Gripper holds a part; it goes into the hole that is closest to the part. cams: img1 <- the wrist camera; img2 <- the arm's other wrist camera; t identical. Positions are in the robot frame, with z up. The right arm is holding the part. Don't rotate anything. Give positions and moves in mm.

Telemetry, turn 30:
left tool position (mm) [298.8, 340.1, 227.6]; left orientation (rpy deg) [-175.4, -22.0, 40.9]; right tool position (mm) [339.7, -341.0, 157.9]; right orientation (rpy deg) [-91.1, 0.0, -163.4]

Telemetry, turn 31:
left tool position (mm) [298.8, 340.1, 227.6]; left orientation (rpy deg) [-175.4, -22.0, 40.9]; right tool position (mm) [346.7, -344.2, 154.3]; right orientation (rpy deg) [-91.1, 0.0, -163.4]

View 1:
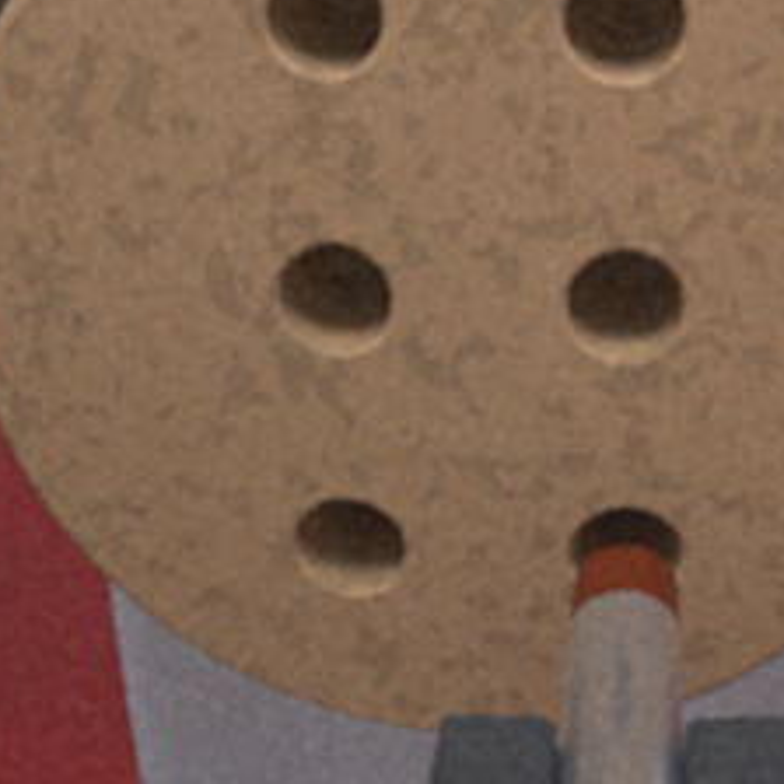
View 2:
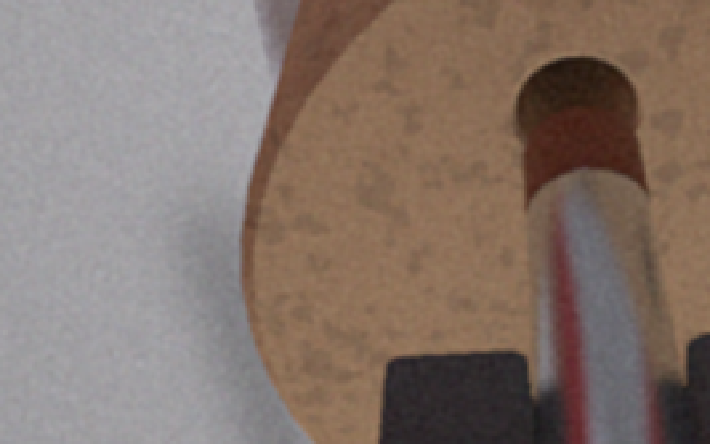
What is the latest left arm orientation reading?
[-175.4, -22.0, 40.9]
